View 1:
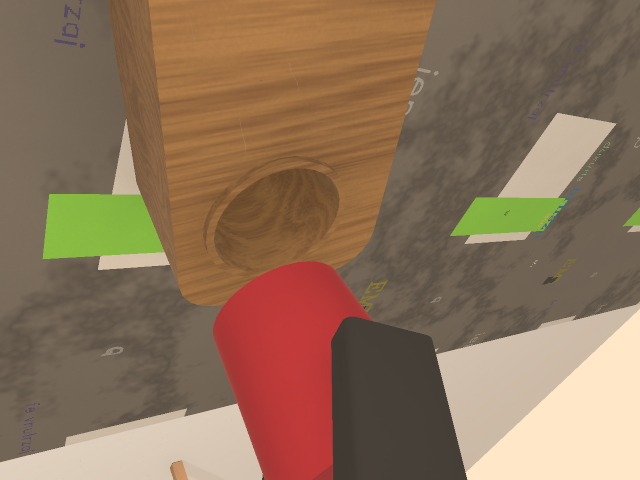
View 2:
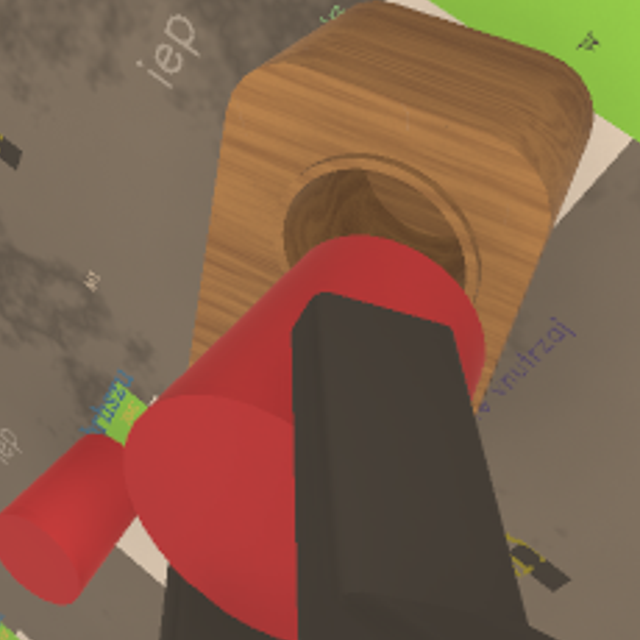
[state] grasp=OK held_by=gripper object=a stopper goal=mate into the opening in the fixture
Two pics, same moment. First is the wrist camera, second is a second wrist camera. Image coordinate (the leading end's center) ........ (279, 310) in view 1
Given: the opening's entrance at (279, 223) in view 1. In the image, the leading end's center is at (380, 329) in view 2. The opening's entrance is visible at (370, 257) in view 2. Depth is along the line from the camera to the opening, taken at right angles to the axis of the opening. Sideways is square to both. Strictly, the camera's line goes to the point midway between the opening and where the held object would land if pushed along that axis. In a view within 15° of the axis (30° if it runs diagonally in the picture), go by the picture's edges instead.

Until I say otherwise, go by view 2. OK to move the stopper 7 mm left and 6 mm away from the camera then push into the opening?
Yes. It's already straight, so go ahead.
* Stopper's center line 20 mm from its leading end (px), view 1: (324, 393)
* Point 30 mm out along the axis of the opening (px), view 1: (342, 324)
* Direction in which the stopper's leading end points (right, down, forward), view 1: [-0.46, -0.67, 0.58]
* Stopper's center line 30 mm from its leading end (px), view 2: (278, 485)
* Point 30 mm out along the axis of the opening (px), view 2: (285, 369)
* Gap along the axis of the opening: 20 mm
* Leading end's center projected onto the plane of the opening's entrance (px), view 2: (426, 258)
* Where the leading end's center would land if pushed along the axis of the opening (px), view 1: (244, 245)
